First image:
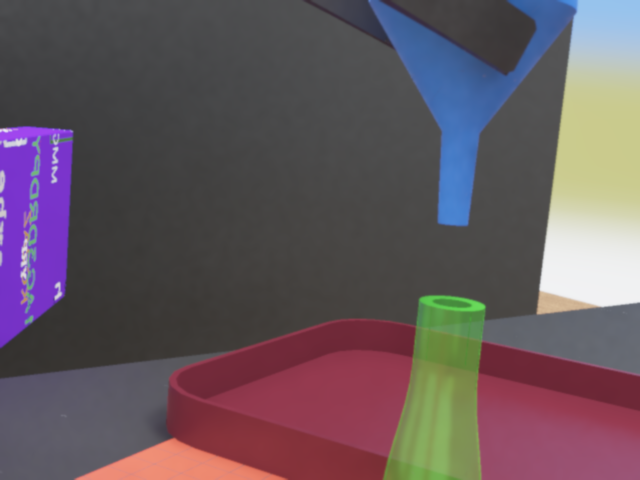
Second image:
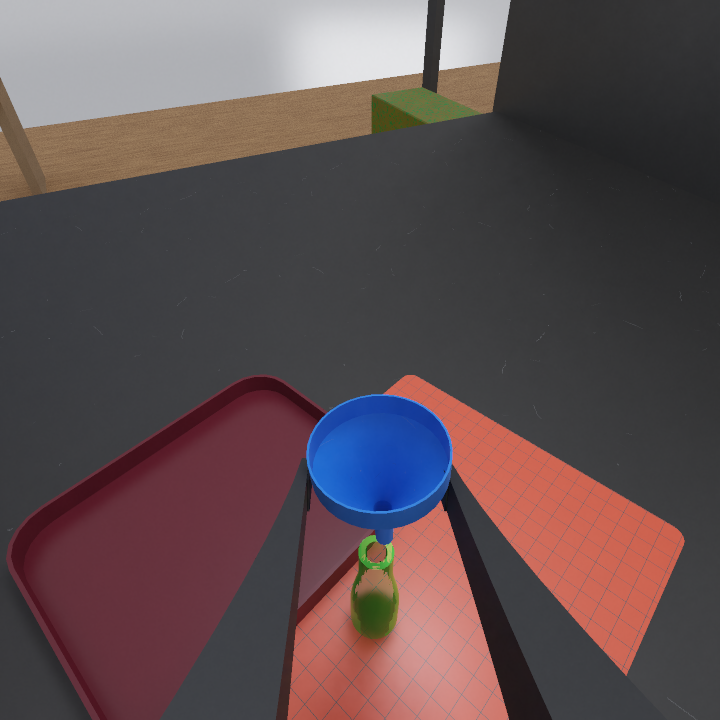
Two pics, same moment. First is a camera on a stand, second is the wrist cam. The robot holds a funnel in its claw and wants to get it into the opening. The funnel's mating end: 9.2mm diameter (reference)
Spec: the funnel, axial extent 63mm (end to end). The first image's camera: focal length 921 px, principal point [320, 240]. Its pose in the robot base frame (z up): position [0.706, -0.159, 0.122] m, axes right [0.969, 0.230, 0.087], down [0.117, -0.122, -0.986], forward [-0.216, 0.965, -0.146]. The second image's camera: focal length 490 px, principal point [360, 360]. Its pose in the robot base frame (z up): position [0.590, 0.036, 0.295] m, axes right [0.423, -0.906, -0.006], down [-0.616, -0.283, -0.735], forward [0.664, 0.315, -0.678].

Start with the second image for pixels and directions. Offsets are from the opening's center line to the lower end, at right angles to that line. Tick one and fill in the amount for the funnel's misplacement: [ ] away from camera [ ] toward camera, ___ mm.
Toward camera, 3.1 mm

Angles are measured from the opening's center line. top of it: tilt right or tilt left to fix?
right
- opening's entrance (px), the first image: [452, 303]
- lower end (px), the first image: [452, 224]
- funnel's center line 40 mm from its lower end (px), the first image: [466, 62]
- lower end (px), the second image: [384, 536]
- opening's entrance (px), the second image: [376, 551]
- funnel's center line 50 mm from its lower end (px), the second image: [380, 469]
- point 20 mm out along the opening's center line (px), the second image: [377, 530]
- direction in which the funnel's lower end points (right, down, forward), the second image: [0.06, 0.73, 0.68]
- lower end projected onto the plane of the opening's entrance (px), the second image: [383, 558]
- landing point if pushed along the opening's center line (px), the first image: [443, 305]

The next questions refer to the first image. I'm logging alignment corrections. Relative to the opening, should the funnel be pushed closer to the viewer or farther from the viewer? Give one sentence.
It should be pushed farther from the viewer.
